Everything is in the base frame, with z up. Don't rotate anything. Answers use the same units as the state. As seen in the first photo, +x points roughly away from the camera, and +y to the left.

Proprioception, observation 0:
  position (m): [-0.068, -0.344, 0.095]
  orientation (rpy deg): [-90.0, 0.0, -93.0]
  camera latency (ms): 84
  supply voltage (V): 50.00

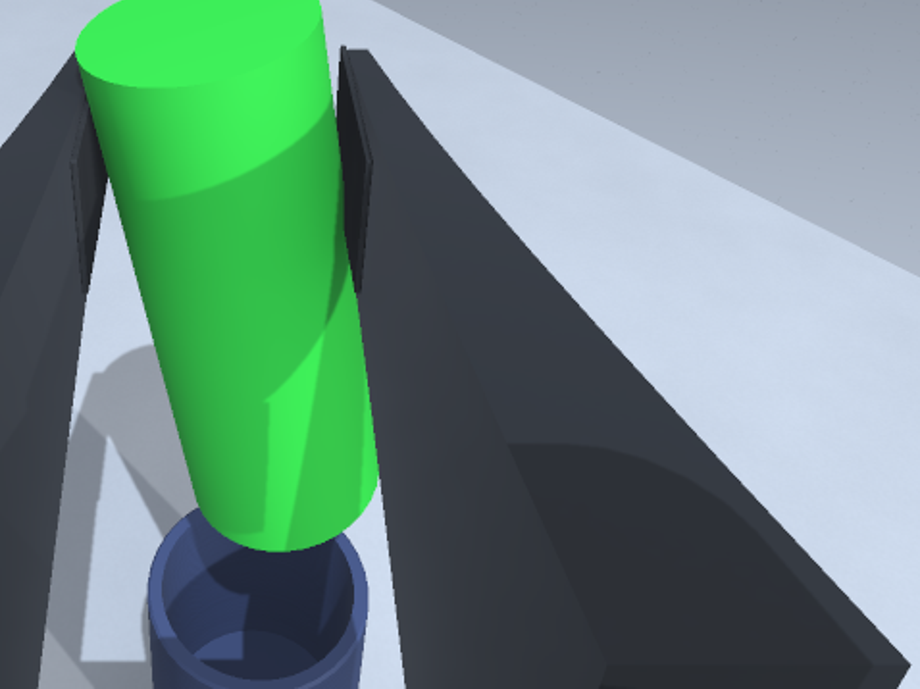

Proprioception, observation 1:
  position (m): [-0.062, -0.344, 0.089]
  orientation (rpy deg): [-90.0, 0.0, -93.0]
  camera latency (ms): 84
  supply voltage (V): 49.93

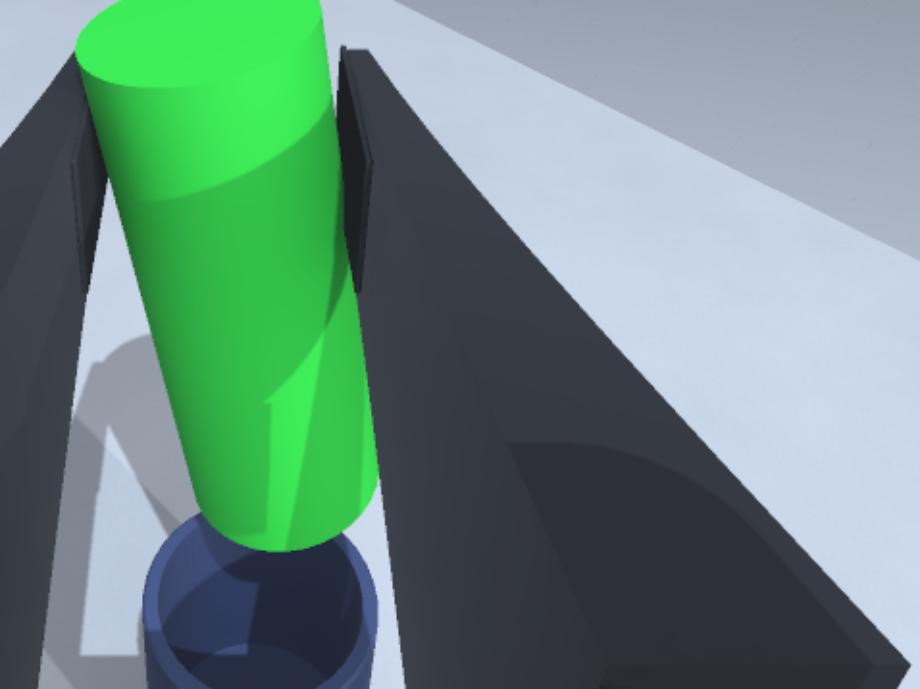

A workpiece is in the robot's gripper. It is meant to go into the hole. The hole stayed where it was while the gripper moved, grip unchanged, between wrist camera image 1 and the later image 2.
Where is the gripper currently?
[-0.062, -0.344, 0.089]
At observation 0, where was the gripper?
[-0.068, -0.344, 0.095]
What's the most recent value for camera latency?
84 ms
